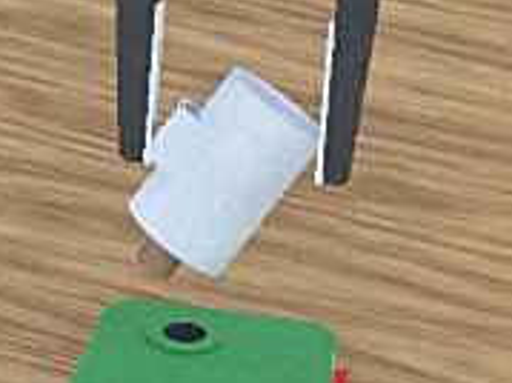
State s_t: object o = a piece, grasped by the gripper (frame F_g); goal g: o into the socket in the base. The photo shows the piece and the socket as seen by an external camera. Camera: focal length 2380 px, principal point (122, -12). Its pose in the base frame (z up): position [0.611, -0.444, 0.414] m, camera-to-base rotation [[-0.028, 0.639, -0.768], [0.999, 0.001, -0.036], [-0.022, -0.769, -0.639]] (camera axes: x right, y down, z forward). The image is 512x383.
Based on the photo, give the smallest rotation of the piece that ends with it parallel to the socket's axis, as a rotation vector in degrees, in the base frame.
[32, 7, 12]

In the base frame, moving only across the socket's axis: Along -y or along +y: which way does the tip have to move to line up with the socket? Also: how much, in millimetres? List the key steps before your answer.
Move right ≈ 8.3 mm, along [0.03, 1.00, -0.05]
Move farther from the camera ≈ 0.4 mm, along [-0.93, 0.01, -0.36]
y: 8.3 × 1.0 + 0.4 × 0.01 = 8.3 mm
Answer: +y, 8.3 mm

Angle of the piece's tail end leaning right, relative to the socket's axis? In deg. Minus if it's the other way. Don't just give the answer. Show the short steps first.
Tip at (151, 267)
30 mm back along its center line: (234, 162)
If it were straight, that would be at (158, 140)
The difference has a component of 77.0 px right
At about 4.64 px/mm, that's 77.0 / 4.64 = 16.6 mm
Its tail end leans asin(16.6 / 30) = 34° that way, so its tip points left
Answer: 34

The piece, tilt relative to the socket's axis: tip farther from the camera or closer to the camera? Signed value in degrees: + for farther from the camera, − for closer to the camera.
-8

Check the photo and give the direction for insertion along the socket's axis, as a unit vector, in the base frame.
[0.36, -0.06, -0.93]
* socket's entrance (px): (184, 332)
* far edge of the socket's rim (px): (185, 322)
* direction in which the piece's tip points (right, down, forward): [-0.60, 0.78, 0.17]
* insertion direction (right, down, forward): [-0.05, 0.95, 0.32]
